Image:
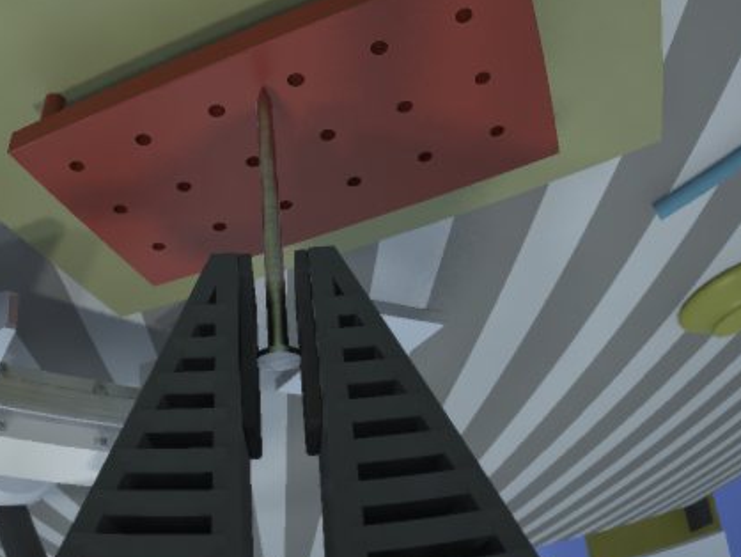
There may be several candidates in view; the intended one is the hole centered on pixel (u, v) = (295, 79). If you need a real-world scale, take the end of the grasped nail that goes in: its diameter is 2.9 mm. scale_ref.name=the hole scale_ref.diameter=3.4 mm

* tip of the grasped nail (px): (263, 86)
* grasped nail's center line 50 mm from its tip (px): (277, 330)
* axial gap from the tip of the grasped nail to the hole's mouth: 0.2 mm
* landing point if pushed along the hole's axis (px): (263, 86)

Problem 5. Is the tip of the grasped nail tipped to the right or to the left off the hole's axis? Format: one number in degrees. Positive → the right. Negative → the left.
1
